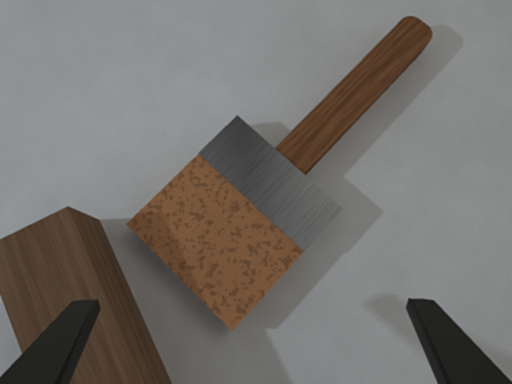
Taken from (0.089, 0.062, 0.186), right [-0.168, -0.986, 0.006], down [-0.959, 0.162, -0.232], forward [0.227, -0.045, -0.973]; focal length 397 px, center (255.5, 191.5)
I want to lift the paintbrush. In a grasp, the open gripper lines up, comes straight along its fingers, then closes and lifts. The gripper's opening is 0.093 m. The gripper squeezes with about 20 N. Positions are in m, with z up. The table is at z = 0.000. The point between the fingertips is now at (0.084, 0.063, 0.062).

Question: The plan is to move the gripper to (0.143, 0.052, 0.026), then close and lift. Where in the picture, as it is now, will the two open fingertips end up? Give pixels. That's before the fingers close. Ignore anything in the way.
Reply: (146, 153) and (364, 153)

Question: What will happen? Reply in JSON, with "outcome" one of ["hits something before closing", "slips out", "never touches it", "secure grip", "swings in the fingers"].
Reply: {"outcome": "never touches it"}

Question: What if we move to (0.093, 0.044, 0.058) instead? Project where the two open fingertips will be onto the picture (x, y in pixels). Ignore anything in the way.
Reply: (159, 263) and (450, 262)
